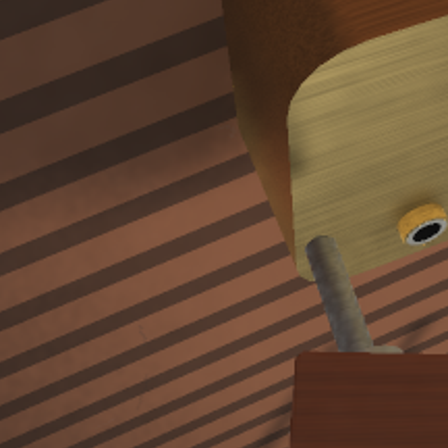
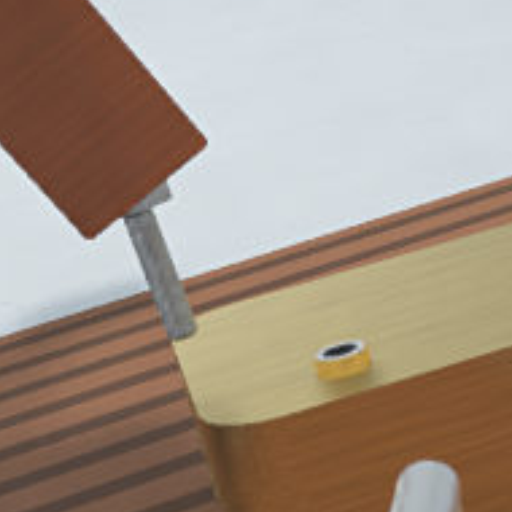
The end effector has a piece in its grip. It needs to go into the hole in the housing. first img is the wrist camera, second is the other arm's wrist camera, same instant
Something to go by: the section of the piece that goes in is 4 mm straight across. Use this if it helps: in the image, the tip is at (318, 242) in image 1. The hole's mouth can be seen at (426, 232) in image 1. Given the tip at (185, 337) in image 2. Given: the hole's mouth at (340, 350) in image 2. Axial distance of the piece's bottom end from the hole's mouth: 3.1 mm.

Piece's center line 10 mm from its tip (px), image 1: (342, 310)
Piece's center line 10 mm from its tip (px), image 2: (158, 267)
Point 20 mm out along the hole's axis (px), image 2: (301, 201)
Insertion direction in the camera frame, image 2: [0.20, 0.94, 0.26]
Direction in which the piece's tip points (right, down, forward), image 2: [0.31, 0.93, 0.18]
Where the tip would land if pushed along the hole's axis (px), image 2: (191, 359)
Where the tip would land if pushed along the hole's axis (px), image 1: (310, 221)

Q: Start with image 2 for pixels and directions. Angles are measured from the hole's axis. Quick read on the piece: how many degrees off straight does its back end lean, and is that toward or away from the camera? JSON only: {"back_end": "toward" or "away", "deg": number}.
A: {"back_end": "away", "deg": 6}

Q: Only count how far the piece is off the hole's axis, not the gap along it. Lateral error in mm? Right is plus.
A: -19 mm

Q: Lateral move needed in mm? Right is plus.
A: 19 mm

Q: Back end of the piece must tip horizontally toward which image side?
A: Right

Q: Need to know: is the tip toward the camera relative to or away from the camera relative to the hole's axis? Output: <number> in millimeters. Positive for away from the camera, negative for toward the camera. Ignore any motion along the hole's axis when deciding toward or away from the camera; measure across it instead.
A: 14

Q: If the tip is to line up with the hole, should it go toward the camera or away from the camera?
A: Toward

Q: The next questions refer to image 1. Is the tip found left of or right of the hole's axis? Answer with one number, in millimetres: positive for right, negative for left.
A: -14

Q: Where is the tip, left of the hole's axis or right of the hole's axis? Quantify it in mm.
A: 14 mm left
